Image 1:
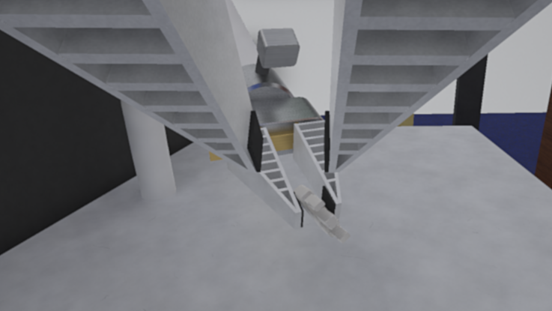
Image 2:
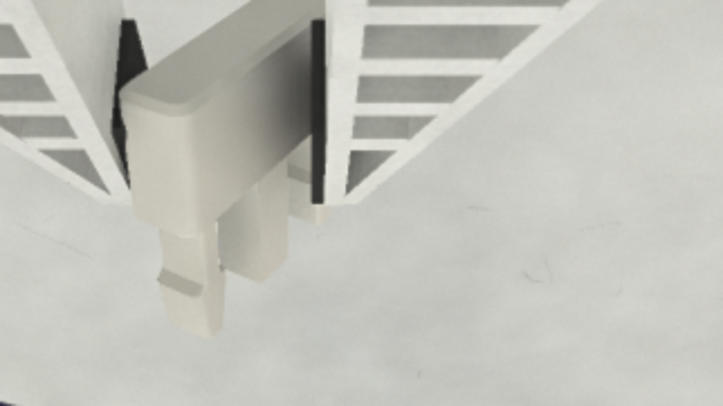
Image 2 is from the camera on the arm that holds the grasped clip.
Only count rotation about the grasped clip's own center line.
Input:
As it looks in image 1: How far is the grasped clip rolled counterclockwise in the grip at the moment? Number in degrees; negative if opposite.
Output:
31
